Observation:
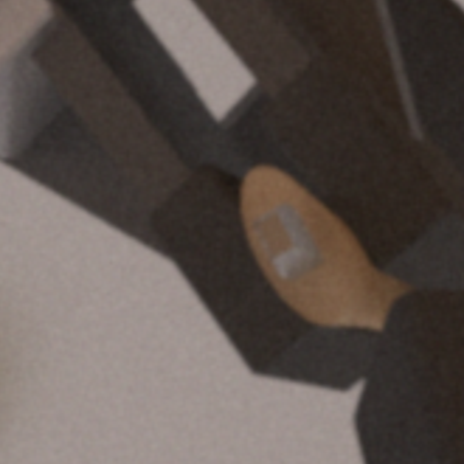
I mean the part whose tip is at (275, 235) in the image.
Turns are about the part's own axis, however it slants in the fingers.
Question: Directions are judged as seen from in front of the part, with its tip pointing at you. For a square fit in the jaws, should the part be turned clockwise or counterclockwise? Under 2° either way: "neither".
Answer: counterclockwise
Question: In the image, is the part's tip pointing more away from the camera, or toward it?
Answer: toward
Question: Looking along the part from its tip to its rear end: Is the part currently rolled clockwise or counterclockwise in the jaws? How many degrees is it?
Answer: clockwise, 9°
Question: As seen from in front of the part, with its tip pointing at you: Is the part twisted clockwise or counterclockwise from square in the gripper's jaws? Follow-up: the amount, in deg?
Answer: clockwise, 9°
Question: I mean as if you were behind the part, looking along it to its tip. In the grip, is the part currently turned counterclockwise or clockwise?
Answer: counterclockwise
